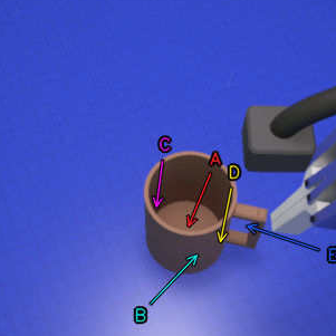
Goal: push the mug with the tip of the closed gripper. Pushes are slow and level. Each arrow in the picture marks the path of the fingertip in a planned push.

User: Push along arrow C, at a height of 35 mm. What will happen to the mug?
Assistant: It slides, and turns counterclockwise by about 15° (seen from above).
